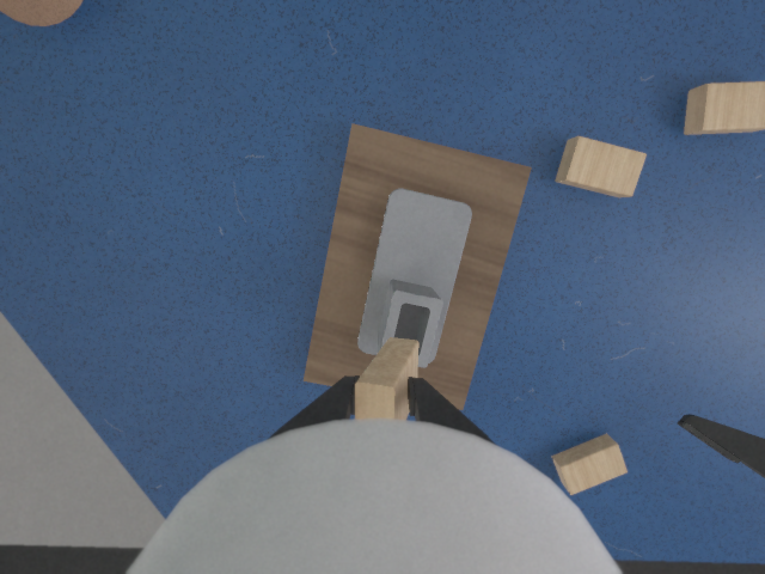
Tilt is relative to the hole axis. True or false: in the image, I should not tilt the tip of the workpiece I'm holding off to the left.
False
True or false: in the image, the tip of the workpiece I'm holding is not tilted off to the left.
True
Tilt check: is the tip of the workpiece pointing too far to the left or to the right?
right
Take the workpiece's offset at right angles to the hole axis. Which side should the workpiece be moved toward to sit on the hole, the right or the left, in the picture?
right
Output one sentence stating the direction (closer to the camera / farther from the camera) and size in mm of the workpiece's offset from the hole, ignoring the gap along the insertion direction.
The workpiece is 3 mm farther from the camera.
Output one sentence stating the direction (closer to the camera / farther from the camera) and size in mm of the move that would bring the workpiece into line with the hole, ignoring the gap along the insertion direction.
Move it 3 mm closer to the camera.
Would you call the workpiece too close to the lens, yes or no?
No
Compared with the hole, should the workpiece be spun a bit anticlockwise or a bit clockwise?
clockwise
